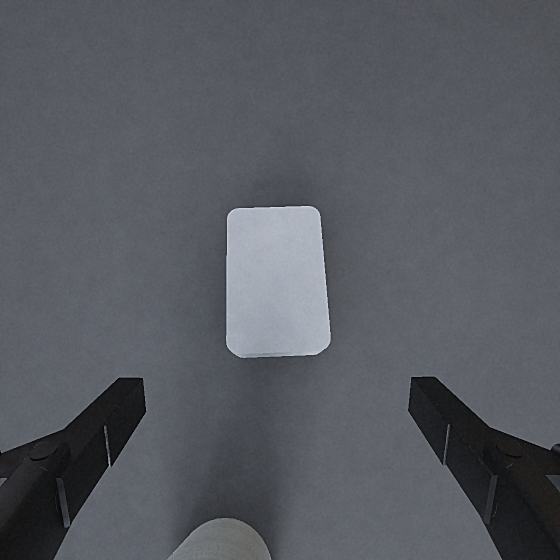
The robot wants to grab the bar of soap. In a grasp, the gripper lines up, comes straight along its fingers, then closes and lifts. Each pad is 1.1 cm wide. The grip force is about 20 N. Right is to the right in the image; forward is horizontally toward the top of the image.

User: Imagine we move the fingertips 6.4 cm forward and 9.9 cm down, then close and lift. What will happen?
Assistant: It's held firmly, and lifts cleanly.

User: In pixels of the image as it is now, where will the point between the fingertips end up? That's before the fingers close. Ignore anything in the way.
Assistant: [276, 284]

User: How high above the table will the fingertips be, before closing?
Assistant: 1.3 cm

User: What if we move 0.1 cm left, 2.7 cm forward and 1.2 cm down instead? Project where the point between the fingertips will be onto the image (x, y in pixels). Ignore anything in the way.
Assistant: [275, 312]

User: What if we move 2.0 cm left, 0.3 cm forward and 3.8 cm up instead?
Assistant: [176, 385]
